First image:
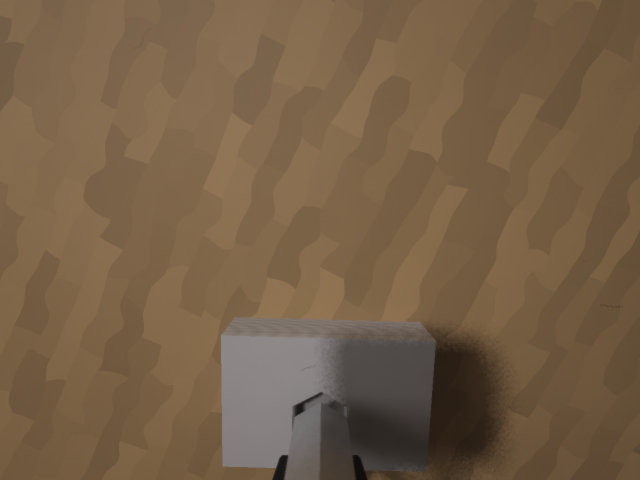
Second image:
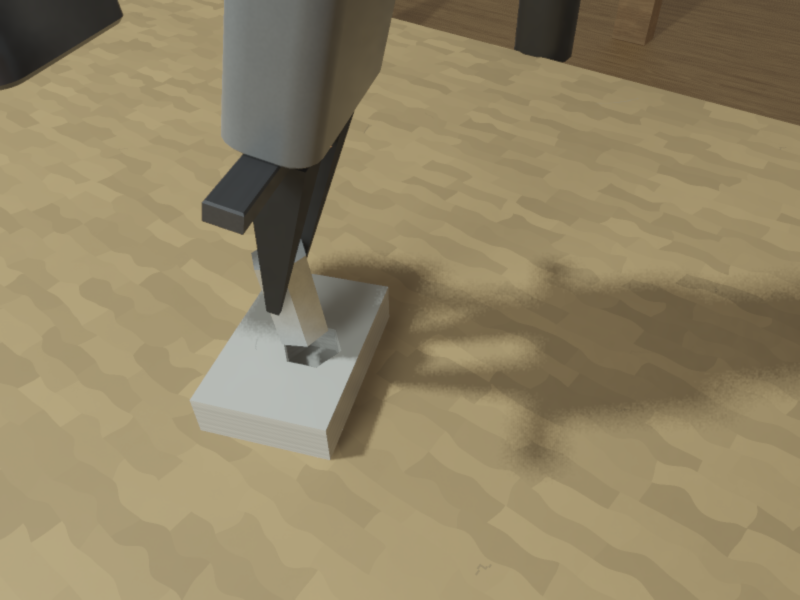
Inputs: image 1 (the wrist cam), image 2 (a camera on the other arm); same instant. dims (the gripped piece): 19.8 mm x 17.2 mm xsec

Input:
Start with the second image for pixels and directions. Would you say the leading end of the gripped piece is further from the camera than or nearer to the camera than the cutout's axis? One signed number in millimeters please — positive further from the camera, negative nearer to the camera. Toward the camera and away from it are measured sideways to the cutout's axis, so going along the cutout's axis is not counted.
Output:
1
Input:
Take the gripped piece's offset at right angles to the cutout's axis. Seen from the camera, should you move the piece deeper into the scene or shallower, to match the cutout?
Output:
Shallower
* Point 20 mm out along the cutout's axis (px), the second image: (305, 305)
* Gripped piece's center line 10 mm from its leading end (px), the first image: (320, 453)
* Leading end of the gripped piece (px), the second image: (303, 328)
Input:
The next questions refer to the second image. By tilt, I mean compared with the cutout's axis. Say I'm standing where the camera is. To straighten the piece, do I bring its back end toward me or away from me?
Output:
Toward
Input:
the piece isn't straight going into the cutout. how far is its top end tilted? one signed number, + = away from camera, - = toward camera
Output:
+3°
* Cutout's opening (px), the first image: (320, 422)
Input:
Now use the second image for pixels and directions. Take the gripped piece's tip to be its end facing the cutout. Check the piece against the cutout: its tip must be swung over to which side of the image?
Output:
Left
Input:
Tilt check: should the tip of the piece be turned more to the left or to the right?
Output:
left
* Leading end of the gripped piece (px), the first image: (320, 432)
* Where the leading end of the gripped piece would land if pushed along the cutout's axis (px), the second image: (305, 343)
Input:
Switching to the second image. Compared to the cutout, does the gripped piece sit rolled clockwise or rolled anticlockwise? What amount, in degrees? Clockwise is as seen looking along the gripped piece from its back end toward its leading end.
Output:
Anticlockwise, 2°
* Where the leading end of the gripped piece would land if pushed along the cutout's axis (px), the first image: (320, 415)
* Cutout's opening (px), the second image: (311, 345)
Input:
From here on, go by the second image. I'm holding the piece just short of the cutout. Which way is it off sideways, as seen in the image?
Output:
Left.
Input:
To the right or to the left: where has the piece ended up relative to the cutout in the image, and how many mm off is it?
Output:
To the left, 2 mm
